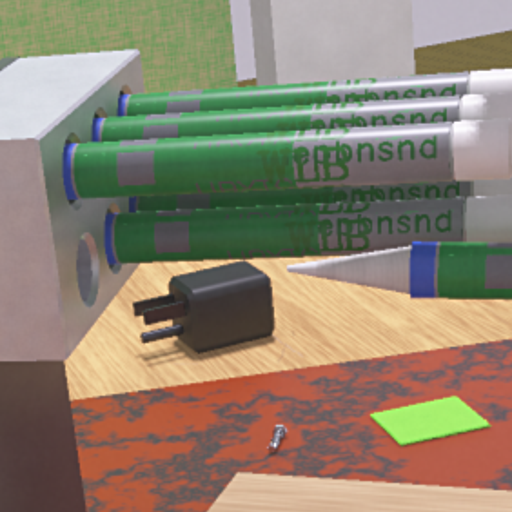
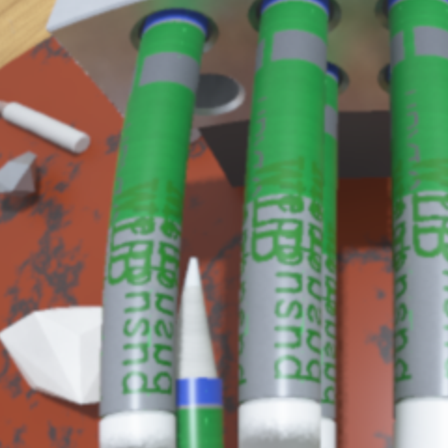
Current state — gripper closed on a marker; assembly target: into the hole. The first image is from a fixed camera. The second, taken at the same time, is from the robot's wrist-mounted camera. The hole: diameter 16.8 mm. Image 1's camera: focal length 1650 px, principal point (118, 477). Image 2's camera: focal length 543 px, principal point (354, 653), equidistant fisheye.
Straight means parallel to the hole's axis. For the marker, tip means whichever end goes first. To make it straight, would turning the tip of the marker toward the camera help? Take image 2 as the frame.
No
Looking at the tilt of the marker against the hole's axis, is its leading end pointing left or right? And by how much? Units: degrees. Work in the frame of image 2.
1 deg left
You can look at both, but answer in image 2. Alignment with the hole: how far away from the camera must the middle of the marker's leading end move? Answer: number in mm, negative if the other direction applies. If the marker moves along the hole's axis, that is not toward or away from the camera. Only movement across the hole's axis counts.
-1.4
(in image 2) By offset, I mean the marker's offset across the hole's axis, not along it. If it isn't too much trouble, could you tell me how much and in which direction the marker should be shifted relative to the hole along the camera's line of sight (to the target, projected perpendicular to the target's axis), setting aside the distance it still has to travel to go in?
1.4 mm toward the camera
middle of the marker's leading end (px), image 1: (287, 268)
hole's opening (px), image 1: (88, 269)
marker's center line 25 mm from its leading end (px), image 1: (385, 269)
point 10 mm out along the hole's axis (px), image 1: (124, 268)
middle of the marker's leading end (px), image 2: (193, 259)
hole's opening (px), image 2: (206, 95)
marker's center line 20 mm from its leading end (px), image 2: (192, 335)
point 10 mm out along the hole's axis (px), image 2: (203, 121)
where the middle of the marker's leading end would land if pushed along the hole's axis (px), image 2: (208, 98)
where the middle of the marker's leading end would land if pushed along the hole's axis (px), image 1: (89, 275)
